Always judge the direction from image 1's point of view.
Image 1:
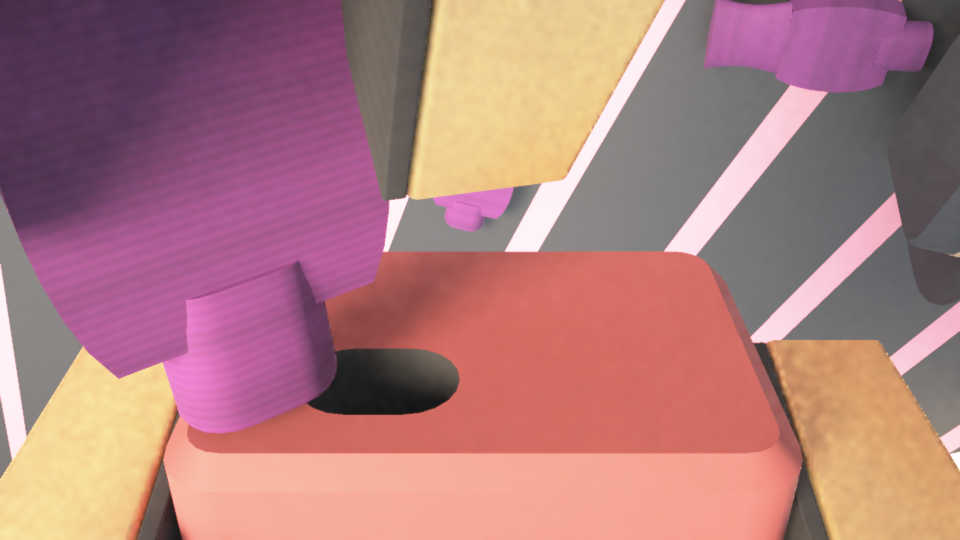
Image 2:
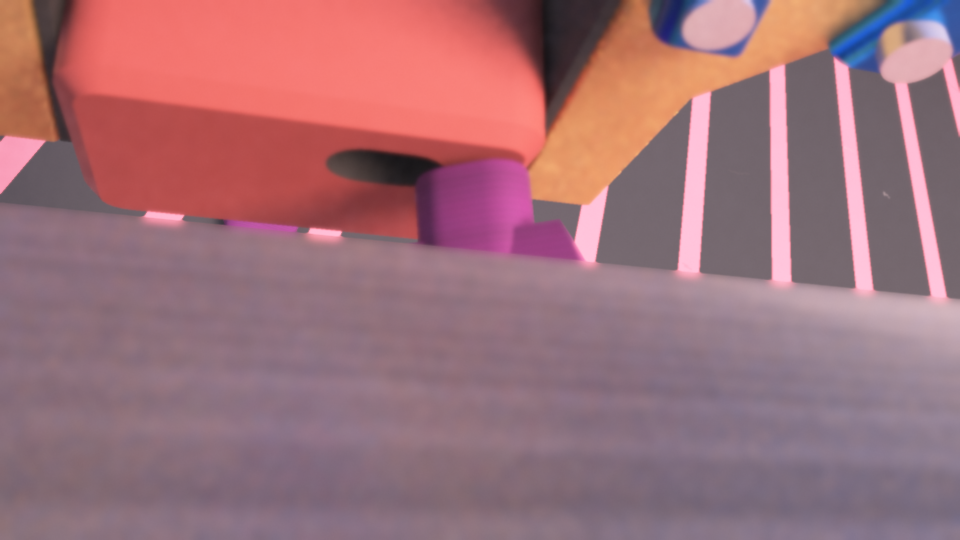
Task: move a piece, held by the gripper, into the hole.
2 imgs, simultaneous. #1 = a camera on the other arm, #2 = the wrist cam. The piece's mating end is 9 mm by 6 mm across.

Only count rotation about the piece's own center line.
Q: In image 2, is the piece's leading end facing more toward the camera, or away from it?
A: away
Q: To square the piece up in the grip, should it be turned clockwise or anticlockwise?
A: clockwise
